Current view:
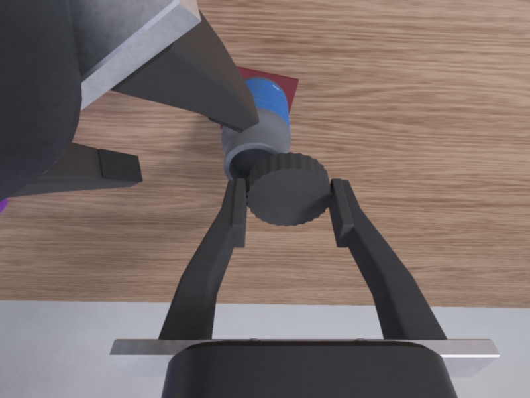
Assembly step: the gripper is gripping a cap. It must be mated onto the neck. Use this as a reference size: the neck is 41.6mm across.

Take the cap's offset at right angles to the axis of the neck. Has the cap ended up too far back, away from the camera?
No
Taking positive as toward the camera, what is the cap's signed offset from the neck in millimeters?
+6.8 mm
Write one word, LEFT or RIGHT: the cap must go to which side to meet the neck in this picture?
LEFT
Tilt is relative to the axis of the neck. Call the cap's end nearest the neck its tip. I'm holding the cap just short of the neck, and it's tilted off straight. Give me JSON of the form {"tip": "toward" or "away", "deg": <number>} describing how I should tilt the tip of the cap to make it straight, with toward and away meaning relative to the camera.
{"tip": "away", "deg": 2}
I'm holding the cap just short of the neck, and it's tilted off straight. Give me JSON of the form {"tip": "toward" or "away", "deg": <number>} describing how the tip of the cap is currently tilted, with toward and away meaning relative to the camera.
{"tip": "toward", "deg": 2}
